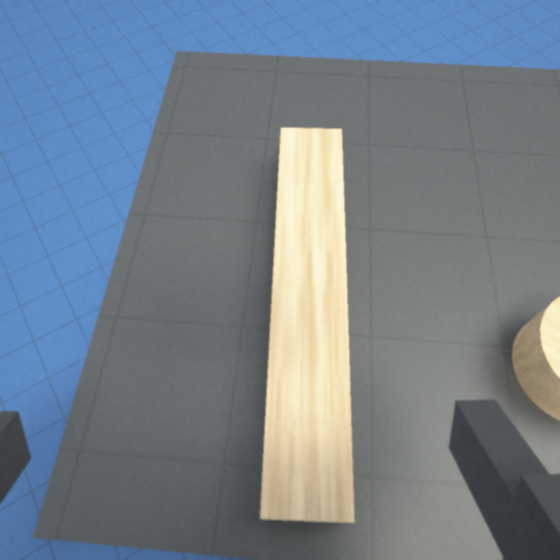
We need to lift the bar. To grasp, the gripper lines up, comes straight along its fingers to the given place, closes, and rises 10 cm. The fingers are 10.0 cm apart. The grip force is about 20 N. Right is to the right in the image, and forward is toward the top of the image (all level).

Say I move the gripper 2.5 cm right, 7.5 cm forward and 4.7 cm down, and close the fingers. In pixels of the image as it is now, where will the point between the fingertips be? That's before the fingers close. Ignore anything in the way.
(317, 258)

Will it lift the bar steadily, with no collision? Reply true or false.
true

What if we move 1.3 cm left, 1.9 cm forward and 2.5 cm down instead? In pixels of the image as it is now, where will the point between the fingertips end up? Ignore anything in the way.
(206, 378)

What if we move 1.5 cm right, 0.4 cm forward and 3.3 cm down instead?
(298, 433)

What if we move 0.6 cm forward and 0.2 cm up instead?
(239, 399)

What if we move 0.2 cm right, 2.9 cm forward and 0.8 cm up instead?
(249, 301)
